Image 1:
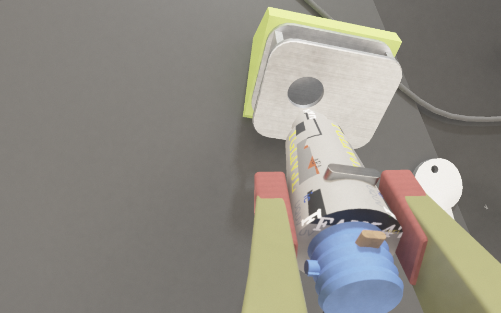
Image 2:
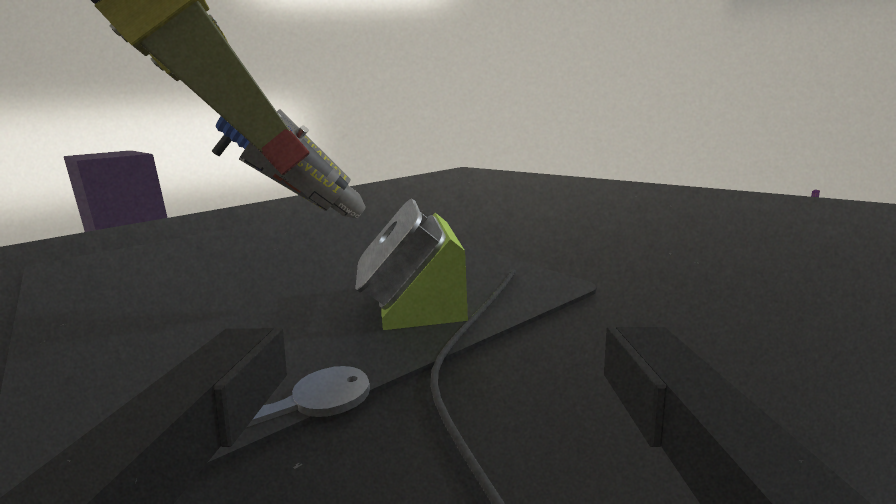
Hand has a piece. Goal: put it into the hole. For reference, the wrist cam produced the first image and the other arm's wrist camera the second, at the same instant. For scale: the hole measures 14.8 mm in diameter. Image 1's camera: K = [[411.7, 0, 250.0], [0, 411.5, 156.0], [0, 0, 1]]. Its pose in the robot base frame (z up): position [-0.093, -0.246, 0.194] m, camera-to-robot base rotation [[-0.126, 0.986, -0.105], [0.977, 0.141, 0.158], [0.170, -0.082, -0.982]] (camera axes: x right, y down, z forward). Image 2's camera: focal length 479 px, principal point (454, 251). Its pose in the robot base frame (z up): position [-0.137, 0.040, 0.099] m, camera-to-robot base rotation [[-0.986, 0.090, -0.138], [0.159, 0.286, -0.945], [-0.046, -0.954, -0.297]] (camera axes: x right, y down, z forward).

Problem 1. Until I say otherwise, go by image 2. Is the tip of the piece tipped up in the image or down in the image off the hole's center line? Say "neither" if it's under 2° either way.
neither

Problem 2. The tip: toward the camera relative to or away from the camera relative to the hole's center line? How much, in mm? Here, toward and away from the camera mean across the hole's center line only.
Away, 1.6 mm

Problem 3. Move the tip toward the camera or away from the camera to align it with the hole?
Toward

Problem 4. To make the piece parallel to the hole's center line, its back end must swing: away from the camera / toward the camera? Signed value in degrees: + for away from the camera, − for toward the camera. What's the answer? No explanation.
3

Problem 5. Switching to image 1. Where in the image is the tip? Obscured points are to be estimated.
(307, 117)

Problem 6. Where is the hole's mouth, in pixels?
(305, 92)

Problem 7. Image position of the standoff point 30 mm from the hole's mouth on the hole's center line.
(316, 139)

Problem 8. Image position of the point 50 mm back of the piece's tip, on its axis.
(338, 220)

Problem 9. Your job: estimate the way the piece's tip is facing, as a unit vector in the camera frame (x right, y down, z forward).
[-0.07, -0.65, 0.75]

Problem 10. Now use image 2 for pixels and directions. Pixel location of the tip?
(360, 212)

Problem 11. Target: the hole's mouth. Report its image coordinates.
(387, 232)

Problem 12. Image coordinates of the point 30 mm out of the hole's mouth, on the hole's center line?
(340, 195)

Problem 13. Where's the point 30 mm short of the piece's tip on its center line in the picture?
(311, 174)

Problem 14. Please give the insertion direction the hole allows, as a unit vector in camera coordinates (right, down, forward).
[0.74, 0.60, 0.31]

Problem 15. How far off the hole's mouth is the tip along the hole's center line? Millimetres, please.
16.8 mm

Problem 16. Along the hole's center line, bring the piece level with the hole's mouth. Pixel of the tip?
(386, 232)

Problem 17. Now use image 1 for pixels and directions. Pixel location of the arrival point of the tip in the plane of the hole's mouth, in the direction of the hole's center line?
(301, 93)
